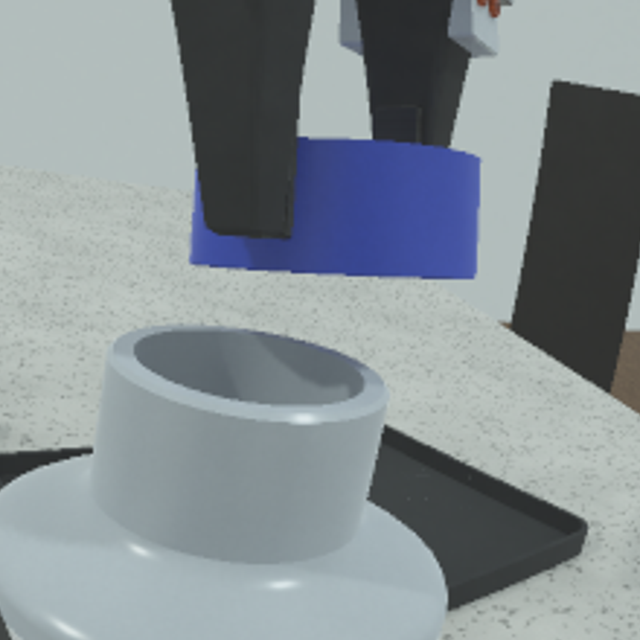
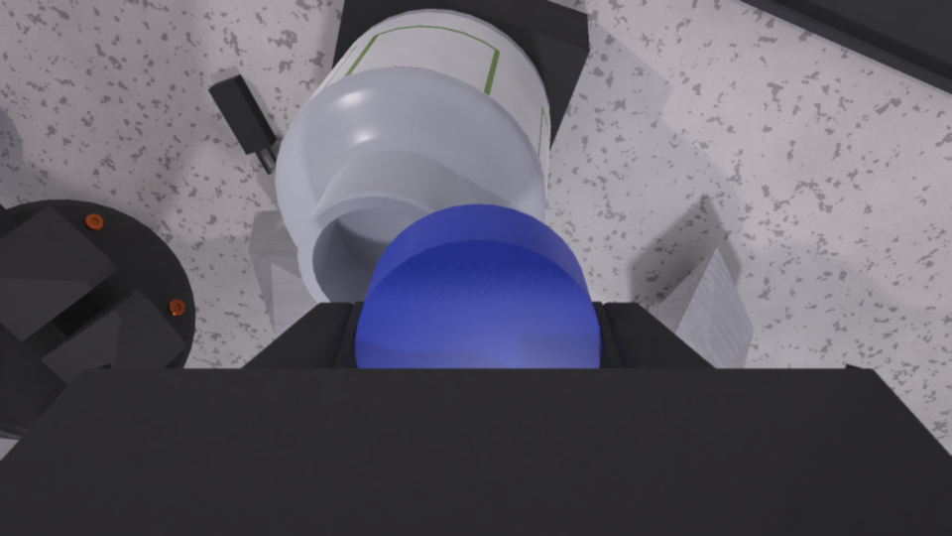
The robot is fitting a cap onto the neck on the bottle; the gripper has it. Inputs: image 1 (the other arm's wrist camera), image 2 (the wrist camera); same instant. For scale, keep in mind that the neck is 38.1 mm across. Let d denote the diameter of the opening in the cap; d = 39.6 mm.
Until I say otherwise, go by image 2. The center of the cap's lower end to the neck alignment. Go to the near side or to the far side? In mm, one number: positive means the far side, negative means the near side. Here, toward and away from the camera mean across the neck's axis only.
6
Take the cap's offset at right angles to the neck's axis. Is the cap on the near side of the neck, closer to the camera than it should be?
Yes
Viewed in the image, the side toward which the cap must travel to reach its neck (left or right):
Left
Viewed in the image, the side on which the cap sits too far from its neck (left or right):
Right
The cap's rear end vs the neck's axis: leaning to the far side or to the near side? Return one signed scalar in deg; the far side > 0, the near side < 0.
-10.9
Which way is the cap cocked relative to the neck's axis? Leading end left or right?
Left
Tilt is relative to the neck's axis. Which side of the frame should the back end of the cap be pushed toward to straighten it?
Left
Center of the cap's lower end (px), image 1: (332, 272)
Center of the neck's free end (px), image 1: (249, 364)
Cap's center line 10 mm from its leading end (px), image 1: (336, 206)
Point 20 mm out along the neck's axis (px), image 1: (274, 217)
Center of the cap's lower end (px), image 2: (478, 306)
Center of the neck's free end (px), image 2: (384, 271)
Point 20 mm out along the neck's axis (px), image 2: (362, 331)
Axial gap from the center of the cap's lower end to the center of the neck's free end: 11 mm
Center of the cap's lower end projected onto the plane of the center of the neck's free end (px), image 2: (483, 275)
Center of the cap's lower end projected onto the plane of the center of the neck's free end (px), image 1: (320, 339)
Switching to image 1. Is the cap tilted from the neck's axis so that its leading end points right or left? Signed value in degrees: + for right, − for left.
6.0
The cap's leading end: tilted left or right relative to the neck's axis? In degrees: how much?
6.0° right
